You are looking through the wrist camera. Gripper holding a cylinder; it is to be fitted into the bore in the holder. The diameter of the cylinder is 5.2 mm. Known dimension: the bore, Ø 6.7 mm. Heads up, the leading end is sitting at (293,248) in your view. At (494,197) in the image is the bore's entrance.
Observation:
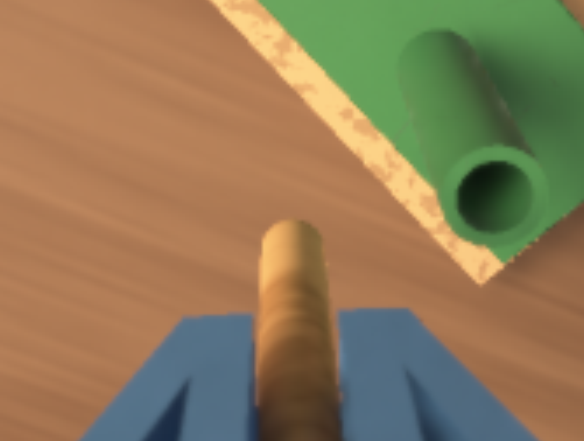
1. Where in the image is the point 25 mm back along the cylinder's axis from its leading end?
(298,388)

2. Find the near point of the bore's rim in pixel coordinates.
(487,161)

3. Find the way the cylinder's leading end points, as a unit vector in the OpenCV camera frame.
[-0.04, -0.32, 0.95]

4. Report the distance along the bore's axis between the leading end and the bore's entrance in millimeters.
4.2 mm

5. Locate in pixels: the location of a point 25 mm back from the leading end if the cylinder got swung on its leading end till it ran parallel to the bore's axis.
(299,401)

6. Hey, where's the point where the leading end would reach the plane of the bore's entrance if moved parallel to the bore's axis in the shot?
(292,229)

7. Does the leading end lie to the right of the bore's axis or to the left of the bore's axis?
left

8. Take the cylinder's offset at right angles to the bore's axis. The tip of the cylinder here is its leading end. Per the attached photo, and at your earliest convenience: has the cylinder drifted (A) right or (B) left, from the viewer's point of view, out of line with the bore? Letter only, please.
B

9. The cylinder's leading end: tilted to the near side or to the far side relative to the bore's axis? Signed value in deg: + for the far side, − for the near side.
2.1

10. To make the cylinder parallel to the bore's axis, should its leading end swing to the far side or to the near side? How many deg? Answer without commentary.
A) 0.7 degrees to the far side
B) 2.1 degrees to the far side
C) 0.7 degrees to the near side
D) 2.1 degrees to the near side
D
